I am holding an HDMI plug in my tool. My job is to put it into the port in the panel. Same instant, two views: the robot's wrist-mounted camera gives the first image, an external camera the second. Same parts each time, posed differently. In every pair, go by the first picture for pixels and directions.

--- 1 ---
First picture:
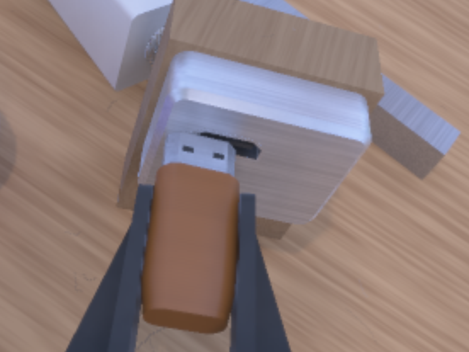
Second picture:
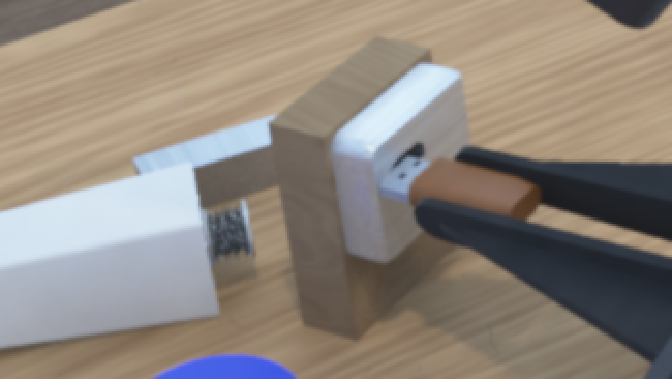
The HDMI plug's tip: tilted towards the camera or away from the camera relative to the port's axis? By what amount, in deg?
0°
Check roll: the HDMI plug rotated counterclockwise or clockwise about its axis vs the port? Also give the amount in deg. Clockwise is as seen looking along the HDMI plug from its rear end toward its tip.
1° clockwise
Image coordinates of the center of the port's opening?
[226, 144]
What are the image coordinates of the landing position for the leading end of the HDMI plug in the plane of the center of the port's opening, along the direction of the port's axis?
[201, 141]

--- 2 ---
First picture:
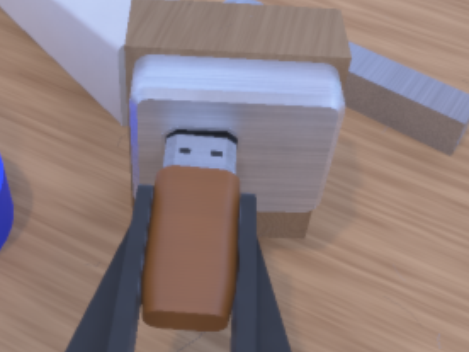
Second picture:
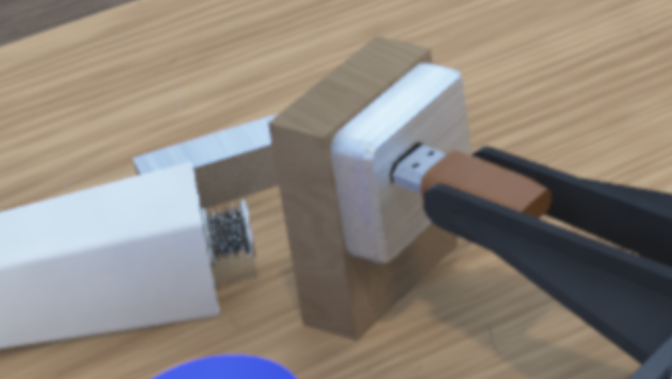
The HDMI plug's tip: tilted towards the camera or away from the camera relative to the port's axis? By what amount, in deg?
5° towards
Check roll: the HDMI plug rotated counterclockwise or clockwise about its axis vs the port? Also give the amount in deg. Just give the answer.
1° clockwise
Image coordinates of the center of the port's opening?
[201, 139]
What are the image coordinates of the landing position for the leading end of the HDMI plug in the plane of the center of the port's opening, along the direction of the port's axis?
[201, 139]

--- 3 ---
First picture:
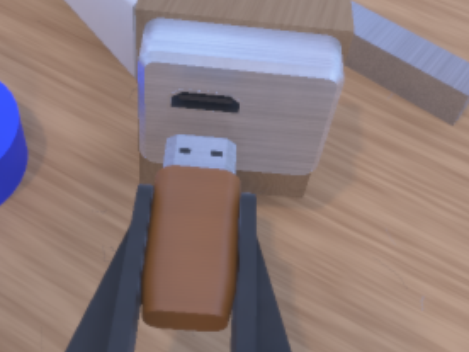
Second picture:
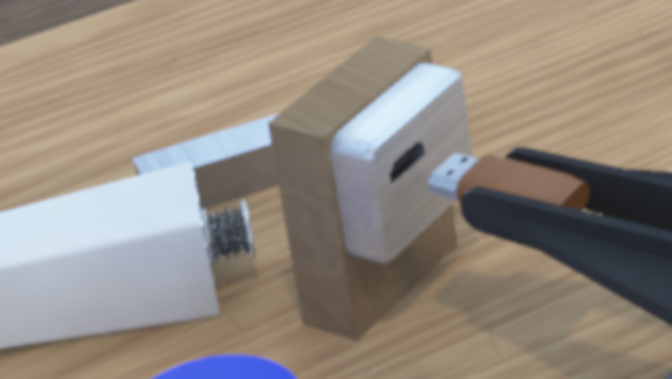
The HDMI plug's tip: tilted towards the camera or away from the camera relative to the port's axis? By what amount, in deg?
0°
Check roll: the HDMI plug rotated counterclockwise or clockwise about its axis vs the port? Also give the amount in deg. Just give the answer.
0°
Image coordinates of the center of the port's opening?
[205, 102]
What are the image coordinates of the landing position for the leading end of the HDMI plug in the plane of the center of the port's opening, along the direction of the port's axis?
[205, 102]

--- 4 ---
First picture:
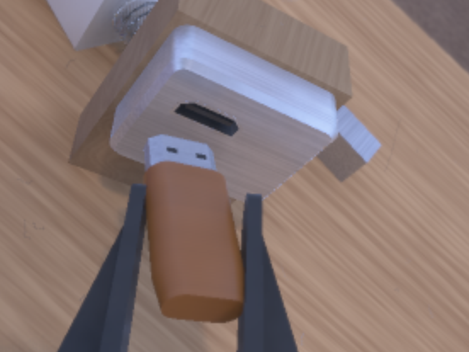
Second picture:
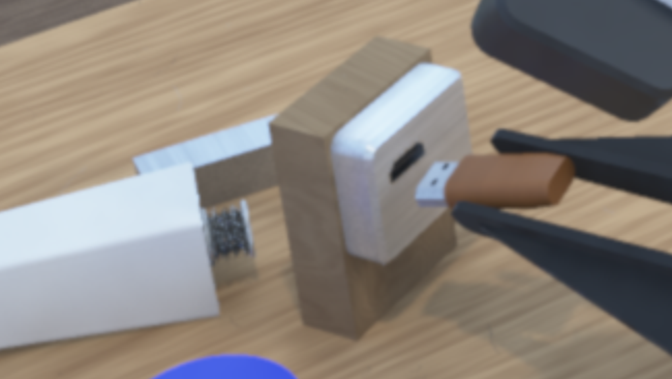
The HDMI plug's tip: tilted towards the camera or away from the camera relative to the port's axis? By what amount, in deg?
8° away
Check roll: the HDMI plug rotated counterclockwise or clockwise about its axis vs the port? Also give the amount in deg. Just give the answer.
6° counterclockwise
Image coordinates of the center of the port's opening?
[209, 118]
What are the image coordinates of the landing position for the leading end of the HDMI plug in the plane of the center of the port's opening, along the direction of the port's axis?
[184, 107]

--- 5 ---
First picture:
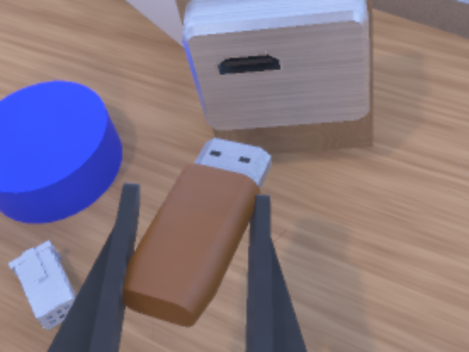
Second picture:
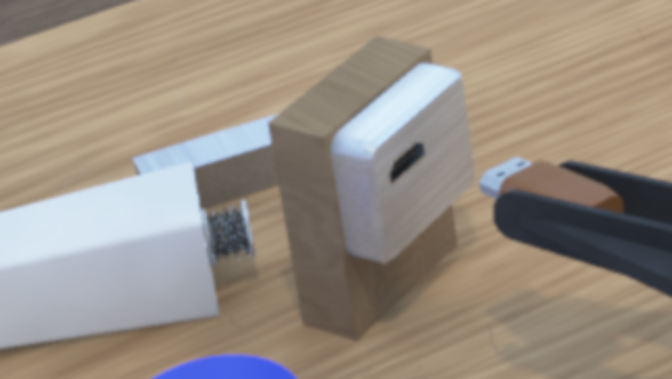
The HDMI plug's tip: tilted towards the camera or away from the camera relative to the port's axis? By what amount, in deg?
4° away
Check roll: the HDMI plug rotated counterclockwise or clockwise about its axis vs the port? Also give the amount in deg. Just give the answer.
3° clockwise
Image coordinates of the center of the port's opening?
[248, 64]
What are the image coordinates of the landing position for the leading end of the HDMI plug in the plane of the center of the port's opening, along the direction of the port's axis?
[243, 50]
